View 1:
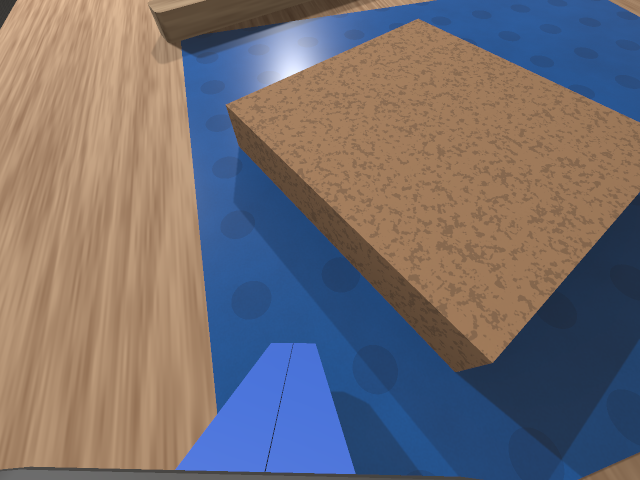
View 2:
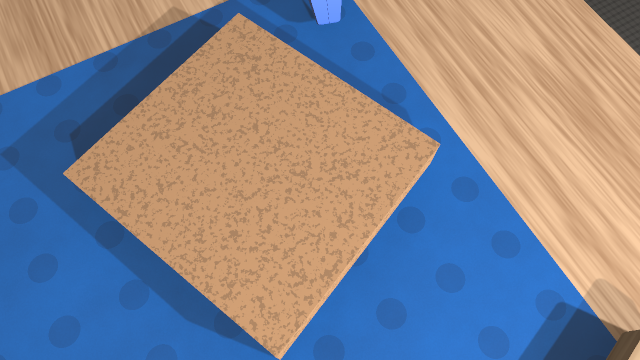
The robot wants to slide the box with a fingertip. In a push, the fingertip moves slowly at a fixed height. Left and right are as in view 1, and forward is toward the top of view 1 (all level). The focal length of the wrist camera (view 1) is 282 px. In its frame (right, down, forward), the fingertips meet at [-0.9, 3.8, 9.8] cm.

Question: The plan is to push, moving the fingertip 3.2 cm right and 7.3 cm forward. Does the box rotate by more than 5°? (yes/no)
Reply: yes
